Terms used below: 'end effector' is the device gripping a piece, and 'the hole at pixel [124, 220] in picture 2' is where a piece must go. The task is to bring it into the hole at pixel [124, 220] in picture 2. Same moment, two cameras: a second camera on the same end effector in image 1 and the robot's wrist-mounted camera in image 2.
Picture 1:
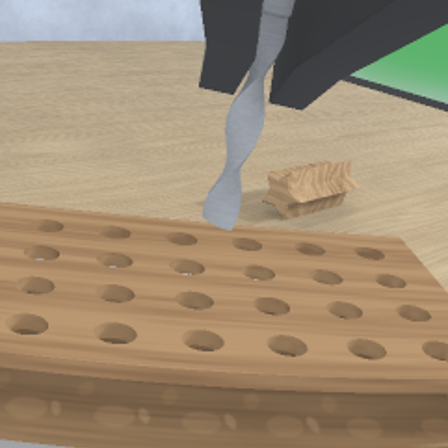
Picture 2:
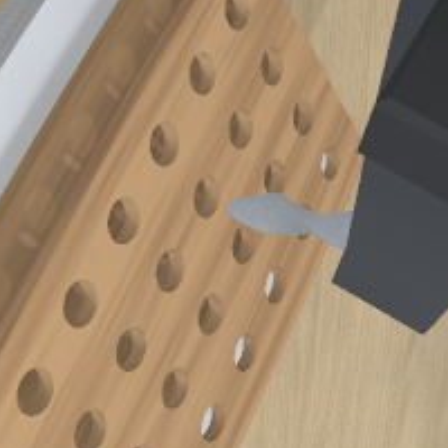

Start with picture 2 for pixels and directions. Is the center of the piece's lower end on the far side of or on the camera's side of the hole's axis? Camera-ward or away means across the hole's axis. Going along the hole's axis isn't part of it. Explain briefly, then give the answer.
Picture 2: leading end at (239, 206), hole at (124, 220)
Picture 1: leading end at (217, 222), hole at (202, 340)
Let g be the gap along the axis, d the offset away from picture 2's camera, and s the offset downward in picture 2
s ≈ -6.7 mm
In picture 2 it looks 23.8 mm out along the axis: 0.75 g + 0.66 d + 0.01 s = 23.8
In picture 1 it looks -1.5 mm across the axis (right is positive): -0.65 d + 0.76 s = -1.5
Solving: g = 36.7 mm, d = -5.5 mm
=> Camera's side
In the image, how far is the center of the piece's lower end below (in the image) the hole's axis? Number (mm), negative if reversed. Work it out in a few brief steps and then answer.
Leading end at (239, 206), hole at (124, 220)
Gap along the axis ≈ 36.8 mm
Pushed straight in, it lands at (112, 191)
Its miss has a component of 27.8 px up in the image
Scale that way ≈ 4.17 px/mm
Offset = 27.8 / 4.17 = 6.7 mm
=> -6.7
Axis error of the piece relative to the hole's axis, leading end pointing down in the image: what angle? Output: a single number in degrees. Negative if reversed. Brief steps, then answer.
Leading end at (239, 206)
20 mm back along its center line: (315, 222)
If it were straight, that would be at (320, 216)
The difference has a component of 6.6 px down in the image
At about 4.99 px/mm, that's 6.6 / 4.99 = 1.3 mm
Its rear end leans asin(1.3 / 20) = 4° that way, so its leading end points up in the image
=> -4
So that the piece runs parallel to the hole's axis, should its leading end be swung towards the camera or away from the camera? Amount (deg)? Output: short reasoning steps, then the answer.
If it were straight, the piece would be seen about 55° from end-on
It's seen about 50° from end-on
Its rear end leans 55 - 50 = 5° towards the camera, so its leading end points away from the camera
=> Towards, 5°
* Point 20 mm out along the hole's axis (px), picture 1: (215, 272)
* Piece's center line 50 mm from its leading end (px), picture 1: (270, 18)
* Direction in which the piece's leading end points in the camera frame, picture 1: [-0.18, 0.94, 0.30]
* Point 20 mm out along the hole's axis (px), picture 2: (189, 230)
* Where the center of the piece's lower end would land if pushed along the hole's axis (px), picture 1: (194, 354)
